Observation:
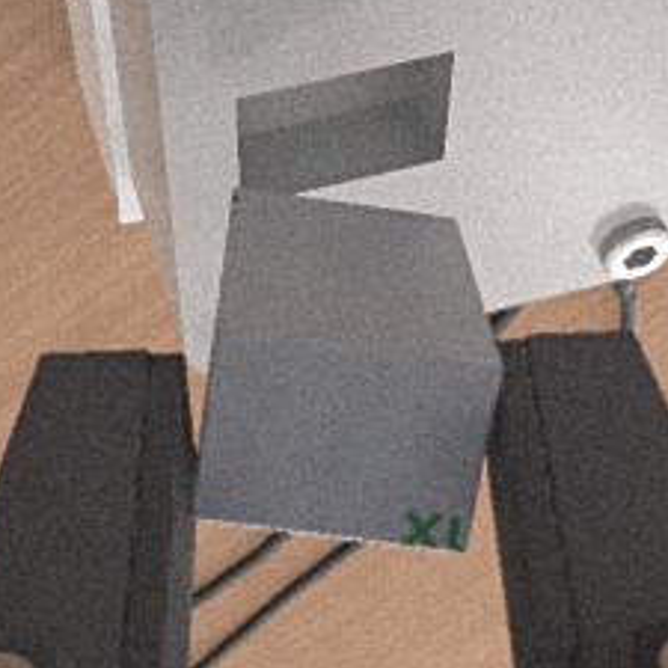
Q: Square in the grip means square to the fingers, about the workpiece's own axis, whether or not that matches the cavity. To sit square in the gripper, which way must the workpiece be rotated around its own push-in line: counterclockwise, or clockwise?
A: It must be rotated counterclockwise, by 11 degrees.

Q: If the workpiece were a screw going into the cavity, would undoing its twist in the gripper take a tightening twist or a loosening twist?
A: It would take a loosening twist of 11 degrees.

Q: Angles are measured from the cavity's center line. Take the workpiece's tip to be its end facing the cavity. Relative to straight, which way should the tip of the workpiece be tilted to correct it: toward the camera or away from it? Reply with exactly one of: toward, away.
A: toward

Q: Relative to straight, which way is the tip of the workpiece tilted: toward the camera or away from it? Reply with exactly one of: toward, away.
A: away

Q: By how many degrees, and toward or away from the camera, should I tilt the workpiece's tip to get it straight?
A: 37 degrees, toward the camera.

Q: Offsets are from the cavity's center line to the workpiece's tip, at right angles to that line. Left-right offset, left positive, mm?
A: 4.7 mm

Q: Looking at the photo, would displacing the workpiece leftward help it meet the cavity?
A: No

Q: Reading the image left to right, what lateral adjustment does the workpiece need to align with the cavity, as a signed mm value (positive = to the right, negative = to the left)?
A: +4.7 mm

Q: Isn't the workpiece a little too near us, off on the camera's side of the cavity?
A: No

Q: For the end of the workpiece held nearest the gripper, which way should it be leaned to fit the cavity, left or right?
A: right

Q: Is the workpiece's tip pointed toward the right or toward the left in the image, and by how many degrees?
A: Toward the right, 5°

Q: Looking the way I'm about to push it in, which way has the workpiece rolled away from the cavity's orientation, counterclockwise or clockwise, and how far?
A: Clockwise, 14°.

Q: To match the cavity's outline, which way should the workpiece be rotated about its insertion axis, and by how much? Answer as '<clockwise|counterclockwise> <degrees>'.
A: counterclockwise 14

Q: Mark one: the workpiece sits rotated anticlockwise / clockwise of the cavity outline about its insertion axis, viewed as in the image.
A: clockwise
